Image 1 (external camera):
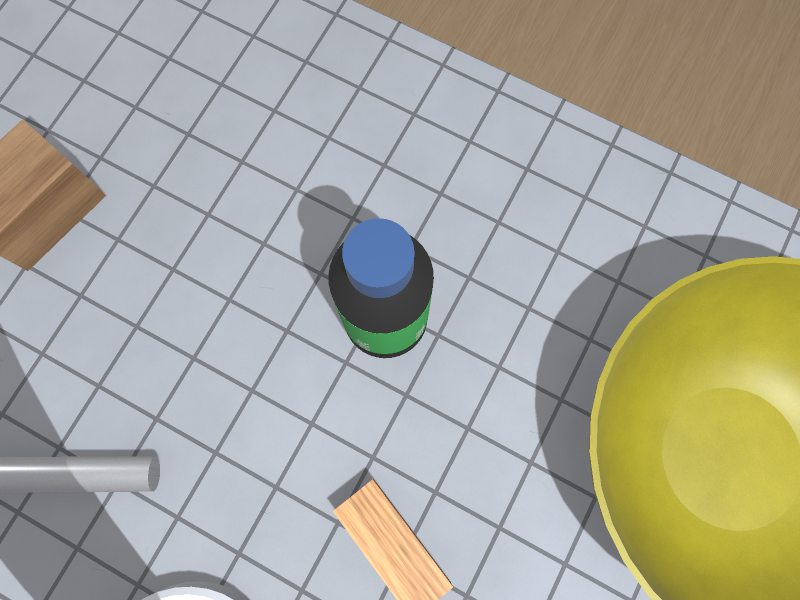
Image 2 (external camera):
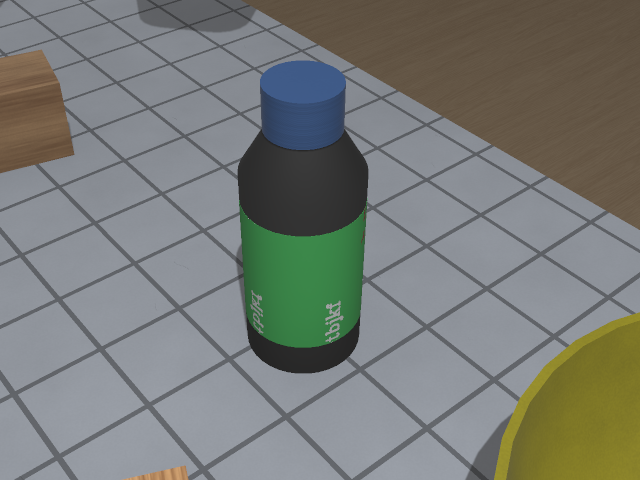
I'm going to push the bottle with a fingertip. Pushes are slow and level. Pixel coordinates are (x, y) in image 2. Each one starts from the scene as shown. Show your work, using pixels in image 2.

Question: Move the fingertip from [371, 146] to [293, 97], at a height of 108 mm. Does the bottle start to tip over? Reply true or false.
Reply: Center of mass: [303, 237]
The push is 108 mm up, and the edge of the base is 23 mm past the center of mass.
Tipping takes table friction over about 0.2, and most tables have more.
Answer: true

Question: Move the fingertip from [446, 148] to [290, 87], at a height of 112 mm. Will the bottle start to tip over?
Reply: Center of mass: [303, 237]
The push is 112 mm up, and the edge of the base is 23 mm past the center of mass.
Tipping takes table friction over about 0.2, and most tables have more.
Answer: Yes.
